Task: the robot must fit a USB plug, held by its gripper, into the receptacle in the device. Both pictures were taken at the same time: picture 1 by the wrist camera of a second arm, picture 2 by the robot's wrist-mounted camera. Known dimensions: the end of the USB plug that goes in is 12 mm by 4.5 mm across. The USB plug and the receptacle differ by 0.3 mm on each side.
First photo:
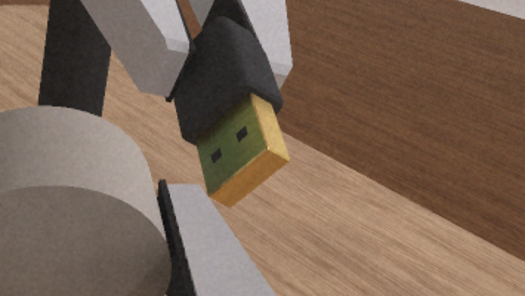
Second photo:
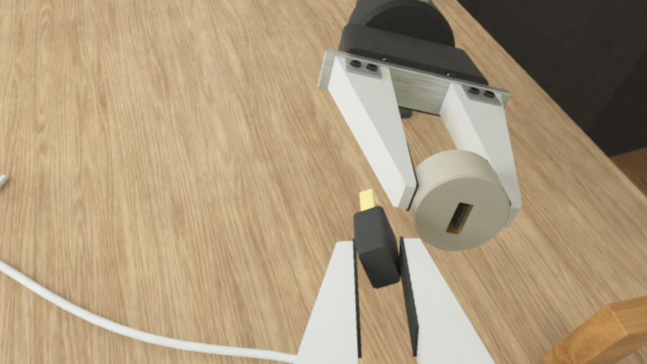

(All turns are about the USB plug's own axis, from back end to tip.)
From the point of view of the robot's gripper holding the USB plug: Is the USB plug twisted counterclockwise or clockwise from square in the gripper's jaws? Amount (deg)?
Counterclockwise, 19 deg

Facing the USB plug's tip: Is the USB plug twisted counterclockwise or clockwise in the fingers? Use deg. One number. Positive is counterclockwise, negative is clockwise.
-19
